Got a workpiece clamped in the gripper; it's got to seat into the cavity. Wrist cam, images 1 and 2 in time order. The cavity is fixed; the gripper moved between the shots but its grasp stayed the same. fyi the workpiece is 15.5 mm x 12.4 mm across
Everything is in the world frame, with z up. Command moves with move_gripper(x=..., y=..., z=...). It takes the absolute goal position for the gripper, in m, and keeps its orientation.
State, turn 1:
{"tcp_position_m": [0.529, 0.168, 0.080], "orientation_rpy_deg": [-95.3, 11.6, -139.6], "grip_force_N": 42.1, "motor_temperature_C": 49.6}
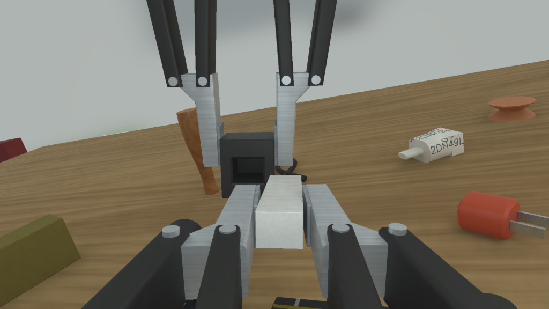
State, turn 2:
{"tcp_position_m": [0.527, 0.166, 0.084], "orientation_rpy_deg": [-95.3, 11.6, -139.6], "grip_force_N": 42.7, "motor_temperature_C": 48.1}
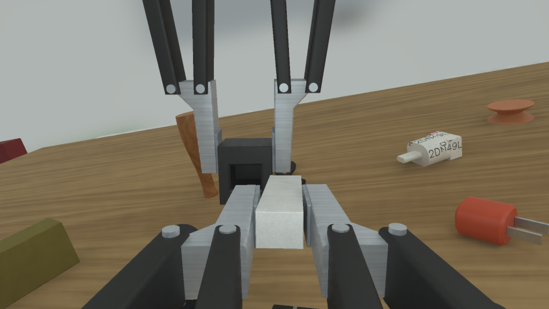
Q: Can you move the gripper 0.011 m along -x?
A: move_gripper(x=0.516, y=0.166, z=0.084)
